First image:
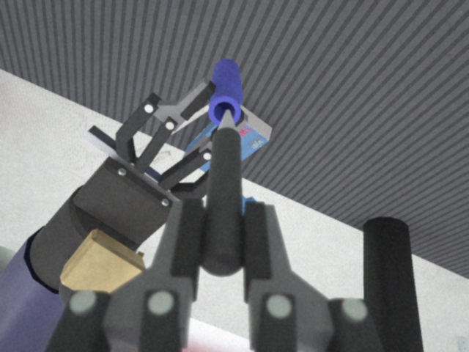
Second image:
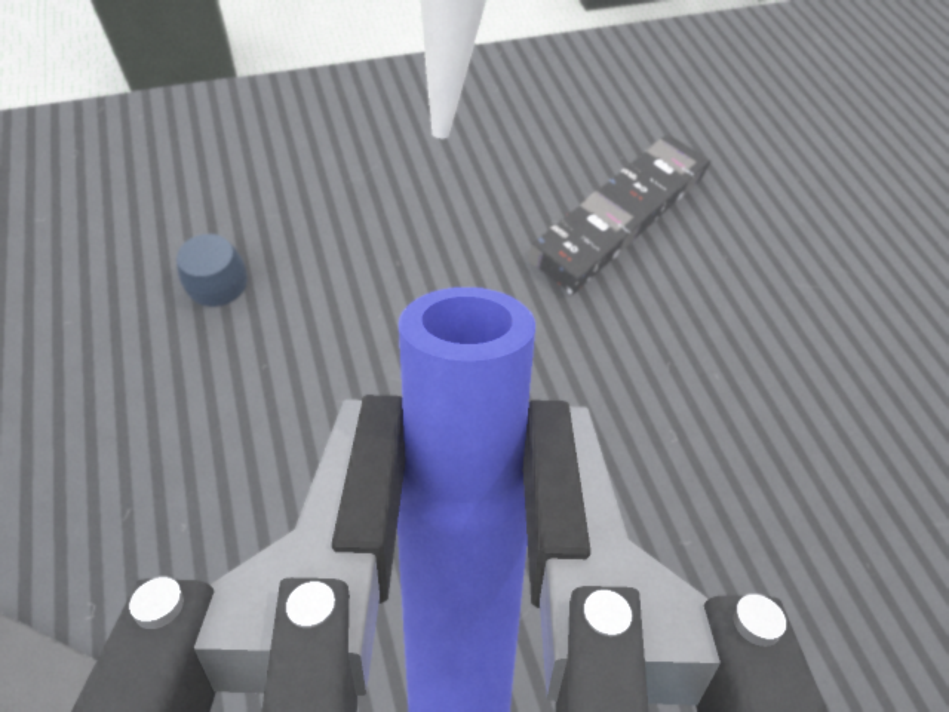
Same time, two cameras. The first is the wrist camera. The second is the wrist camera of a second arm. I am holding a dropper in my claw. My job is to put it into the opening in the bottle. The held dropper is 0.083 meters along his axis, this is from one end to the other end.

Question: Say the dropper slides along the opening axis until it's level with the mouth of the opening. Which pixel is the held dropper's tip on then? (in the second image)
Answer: [441, 291]
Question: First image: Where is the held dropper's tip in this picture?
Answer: [227, 111]
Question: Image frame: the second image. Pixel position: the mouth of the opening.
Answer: [467, 319]
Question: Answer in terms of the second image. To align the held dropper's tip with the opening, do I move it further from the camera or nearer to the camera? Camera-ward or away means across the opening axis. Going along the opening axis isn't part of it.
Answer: Nearer
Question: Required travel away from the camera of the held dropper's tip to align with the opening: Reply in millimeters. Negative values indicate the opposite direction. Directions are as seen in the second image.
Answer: -7
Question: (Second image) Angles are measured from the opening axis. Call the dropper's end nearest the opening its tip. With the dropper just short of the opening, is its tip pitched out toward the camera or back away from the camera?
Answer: Back away from the camera
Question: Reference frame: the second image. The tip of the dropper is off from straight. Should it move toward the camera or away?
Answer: toward
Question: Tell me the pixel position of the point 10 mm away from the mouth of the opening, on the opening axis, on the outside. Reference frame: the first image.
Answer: [224, 118]
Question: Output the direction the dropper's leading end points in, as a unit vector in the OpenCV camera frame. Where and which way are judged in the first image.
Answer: [0.00, -0.61, 0.79]
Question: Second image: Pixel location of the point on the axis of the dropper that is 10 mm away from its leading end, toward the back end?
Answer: [448, 45]
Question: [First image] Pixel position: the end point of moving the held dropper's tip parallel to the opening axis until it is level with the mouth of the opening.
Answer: [228, 98]
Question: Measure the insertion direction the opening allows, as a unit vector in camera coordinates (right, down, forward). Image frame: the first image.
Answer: [-0.01, -0.48, 0.88]
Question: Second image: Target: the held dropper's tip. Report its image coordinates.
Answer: [440, 134]
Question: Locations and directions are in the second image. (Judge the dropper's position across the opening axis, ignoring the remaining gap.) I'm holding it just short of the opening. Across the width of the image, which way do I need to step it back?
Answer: To the right.
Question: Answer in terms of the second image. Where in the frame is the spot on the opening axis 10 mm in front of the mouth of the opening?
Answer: [468, 246]
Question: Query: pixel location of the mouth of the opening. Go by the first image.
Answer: [224, 112]
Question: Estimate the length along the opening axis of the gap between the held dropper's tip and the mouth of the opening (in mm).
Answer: 21
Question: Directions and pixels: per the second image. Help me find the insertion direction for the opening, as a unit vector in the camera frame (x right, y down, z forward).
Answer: [-0.02, 0.83, 0.55]
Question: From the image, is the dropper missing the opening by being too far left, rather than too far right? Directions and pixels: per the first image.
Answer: No
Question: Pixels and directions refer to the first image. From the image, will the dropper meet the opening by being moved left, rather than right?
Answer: Yes
